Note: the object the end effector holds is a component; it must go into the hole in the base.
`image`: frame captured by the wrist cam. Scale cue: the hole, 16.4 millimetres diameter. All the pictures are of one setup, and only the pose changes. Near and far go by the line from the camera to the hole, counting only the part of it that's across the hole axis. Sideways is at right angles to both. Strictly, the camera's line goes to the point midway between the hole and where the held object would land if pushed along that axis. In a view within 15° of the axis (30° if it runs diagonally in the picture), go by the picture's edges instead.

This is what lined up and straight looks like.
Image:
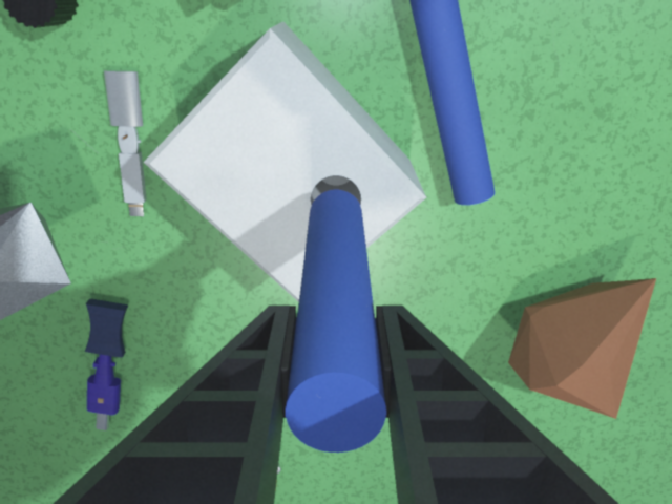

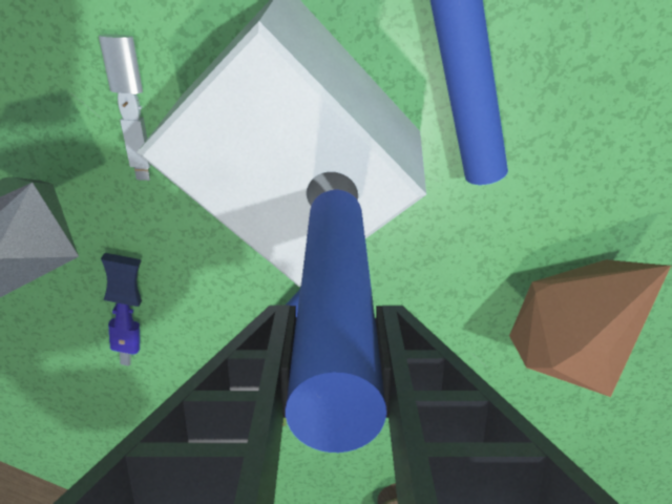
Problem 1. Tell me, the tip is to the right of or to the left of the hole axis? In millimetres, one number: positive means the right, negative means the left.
2

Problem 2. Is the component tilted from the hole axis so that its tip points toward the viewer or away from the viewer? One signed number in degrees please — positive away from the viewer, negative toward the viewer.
12

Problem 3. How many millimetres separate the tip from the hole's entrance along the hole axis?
10 mm

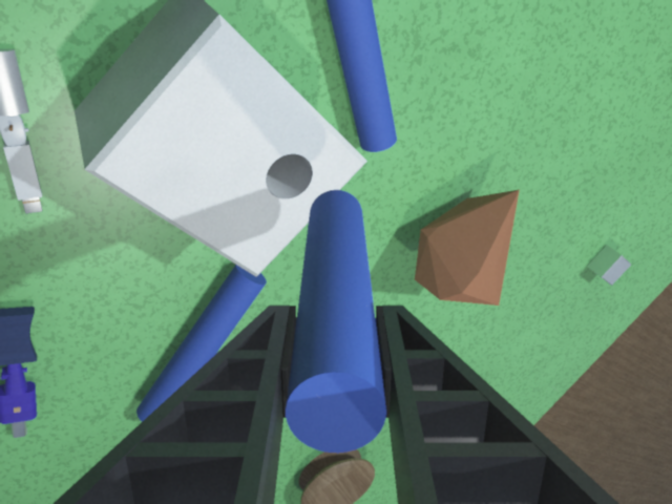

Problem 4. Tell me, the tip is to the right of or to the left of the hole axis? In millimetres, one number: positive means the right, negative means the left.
4

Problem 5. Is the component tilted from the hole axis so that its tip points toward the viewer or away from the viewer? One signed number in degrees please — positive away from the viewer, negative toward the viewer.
23

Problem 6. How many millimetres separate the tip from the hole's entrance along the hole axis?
26 mm
